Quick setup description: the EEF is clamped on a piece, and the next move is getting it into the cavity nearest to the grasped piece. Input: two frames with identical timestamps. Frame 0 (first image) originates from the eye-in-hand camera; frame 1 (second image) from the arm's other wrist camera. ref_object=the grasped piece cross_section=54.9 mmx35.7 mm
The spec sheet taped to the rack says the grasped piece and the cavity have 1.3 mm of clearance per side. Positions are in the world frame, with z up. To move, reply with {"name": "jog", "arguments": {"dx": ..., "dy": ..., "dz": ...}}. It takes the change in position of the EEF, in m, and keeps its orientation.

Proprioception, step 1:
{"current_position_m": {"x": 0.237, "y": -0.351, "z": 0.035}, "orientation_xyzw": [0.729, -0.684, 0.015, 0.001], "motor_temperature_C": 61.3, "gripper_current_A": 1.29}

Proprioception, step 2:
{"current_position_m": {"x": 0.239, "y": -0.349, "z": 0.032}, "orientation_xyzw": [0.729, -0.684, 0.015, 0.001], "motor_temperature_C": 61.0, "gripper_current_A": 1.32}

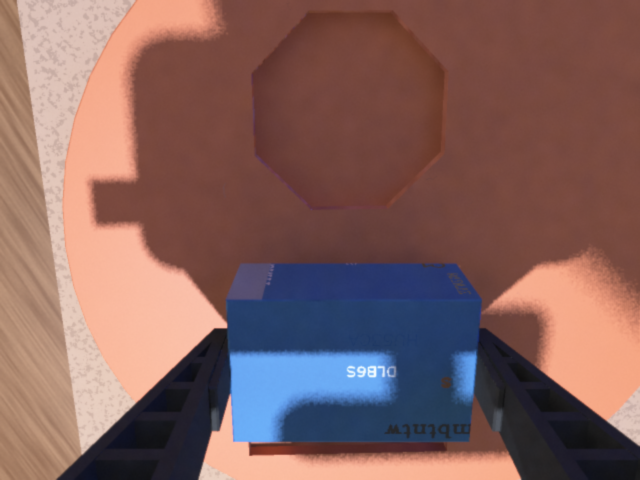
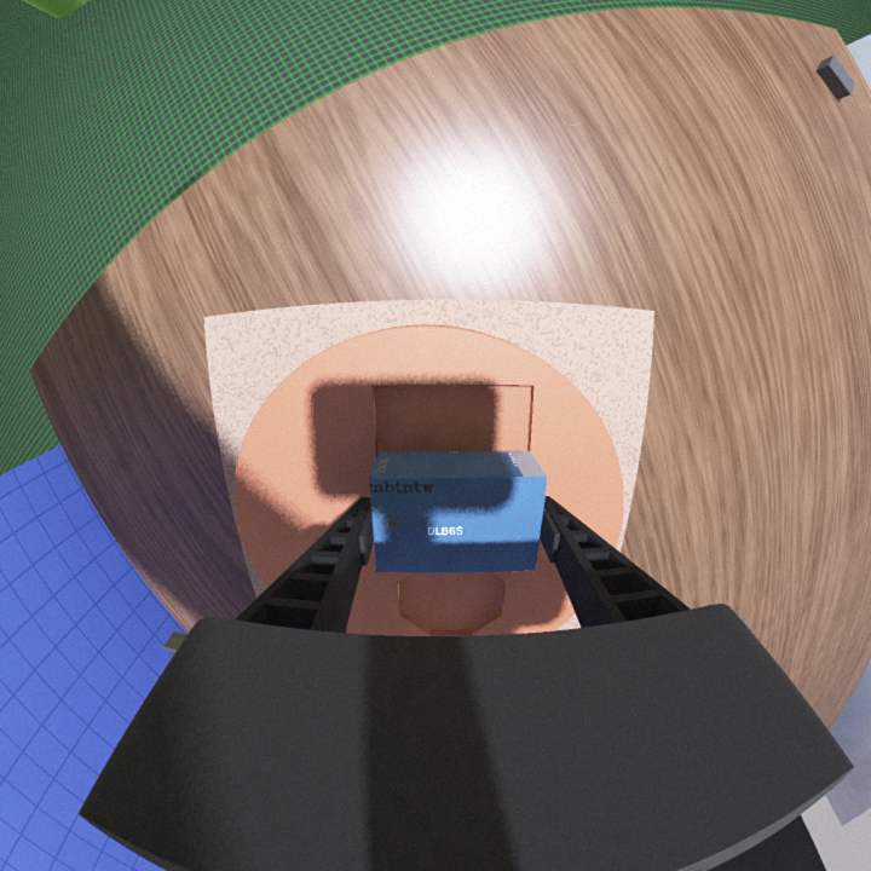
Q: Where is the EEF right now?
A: {"x": 0.239, "y": -0.349, "z": 0.032}
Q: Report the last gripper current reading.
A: 1.32 A
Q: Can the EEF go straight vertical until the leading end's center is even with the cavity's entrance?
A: {"name": "jog", "arguments": {"dx": 0.000, "dy": 0.000, "dz": -0.004}}
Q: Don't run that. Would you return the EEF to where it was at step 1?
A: {"name": "jog", "arguments": {"dx": -0.002, "dy": -0.002, "dz": 0.003}}
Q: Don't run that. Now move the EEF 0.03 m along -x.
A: {"name": "jog", "arguments": {"dx": -0.030, "dy": 0.000, "dz": 0.000}}
